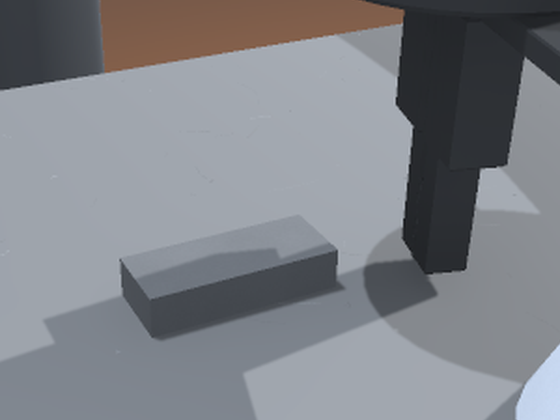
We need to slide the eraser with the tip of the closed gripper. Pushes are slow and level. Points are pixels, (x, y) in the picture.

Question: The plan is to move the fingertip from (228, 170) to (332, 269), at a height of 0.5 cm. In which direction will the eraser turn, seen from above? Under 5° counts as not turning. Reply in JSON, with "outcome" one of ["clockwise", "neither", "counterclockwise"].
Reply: {"outcome": "clockwise"}
